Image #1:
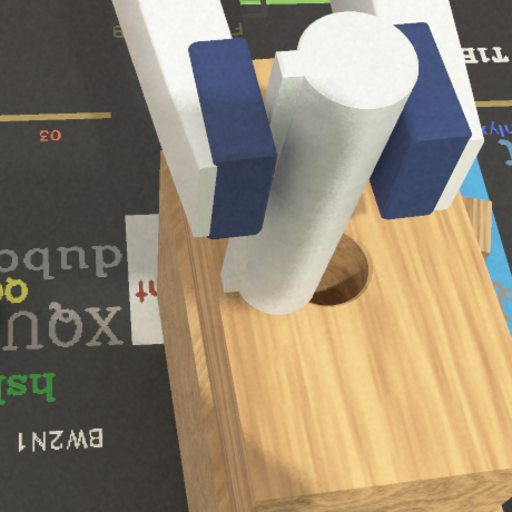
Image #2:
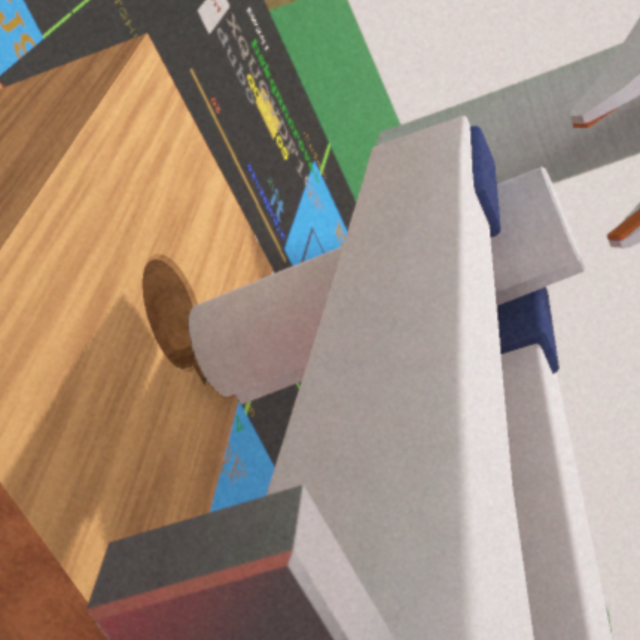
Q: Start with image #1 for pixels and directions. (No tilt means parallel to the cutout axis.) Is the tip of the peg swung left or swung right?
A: It's swung left.
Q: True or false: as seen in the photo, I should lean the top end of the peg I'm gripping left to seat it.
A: True
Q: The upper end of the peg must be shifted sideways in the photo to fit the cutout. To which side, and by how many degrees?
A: Left, 3°
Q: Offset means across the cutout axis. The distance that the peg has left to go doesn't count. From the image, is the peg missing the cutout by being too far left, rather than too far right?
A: Yes
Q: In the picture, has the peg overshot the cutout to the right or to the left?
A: It has overshot to the left.
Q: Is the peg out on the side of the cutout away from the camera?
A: No
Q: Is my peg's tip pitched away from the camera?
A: Yes.
